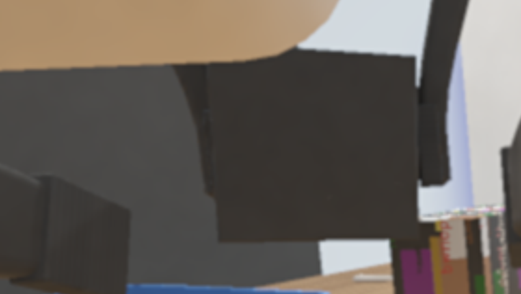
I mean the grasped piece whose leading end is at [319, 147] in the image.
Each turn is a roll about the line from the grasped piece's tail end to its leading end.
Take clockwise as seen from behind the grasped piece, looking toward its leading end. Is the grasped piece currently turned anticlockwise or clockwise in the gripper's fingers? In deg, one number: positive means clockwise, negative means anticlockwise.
-4
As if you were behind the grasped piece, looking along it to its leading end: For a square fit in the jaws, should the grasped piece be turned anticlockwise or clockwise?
clockwise
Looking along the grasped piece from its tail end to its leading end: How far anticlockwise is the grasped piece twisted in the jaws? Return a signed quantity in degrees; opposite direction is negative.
4
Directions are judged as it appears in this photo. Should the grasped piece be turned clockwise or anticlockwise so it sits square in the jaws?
anticlockwise
